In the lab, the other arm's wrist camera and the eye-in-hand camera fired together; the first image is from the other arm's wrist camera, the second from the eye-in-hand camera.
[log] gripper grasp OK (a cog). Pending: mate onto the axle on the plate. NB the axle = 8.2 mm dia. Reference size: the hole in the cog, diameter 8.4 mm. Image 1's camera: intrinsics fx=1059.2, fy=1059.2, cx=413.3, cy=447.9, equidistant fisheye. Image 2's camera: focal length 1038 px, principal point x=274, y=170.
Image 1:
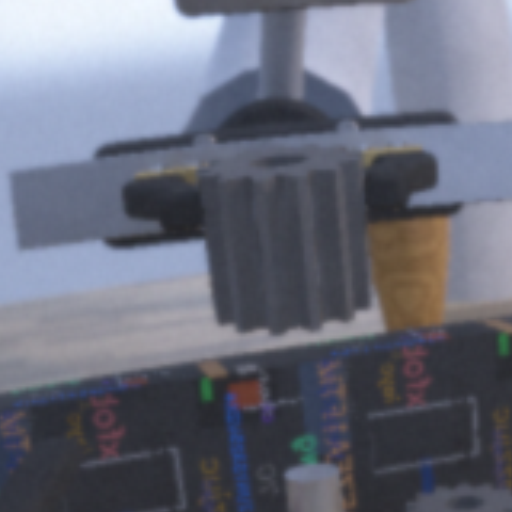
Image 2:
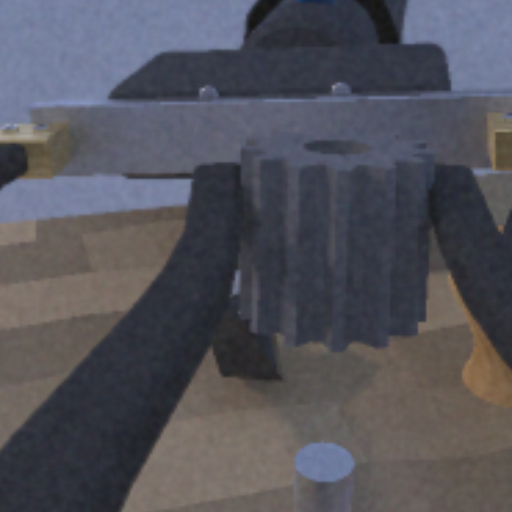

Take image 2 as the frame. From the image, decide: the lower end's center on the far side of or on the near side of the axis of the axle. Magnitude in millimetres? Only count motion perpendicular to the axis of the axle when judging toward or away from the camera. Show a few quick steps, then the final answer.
Image 2: lower end at x=331, y=313, axle at x=324, y=461
Image 1: lower end at x=293, y=306, axle at x=312, y=472
Let g be the gap along the axis, d the offset away from image 2's camera, and s the offset to the right in image 2
s ≈ 0.3 mm
In image 2 it looks 18.2 mm out along the axis: 0.77 g + 0.64 d = 18.2
In image 1 it looks 24.4 mm out along the axis: 0.95 g - 0.3 d + 0.02 s = 24.4
Solving: g = 25.1 mm, d = -1.8 mm
Answer: Near side, 1.8 mm
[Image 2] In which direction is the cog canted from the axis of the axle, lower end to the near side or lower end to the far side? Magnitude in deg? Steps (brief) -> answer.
If it were straight, the cog would be seen about 58° from end-on
It's seen about 68° from end-on
Its rear end leans 68 - 58 = 10° to the far side, so its lower end points to the near side
Answer: Near side, 10°
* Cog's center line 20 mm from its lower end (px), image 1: x=280, y=173
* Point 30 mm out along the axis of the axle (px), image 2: x=331, y=274
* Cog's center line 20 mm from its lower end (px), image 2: x=337, y=161
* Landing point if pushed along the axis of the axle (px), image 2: x=325, y=468
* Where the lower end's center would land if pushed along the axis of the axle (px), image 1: x=310, y=469
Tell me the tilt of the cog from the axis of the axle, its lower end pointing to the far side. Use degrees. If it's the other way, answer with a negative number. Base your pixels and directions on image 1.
+10
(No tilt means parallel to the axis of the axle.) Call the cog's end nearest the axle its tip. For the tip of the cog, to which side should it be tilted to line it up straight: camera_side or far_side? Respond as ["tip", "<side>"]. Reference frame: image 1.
["tip", "camera_side"]
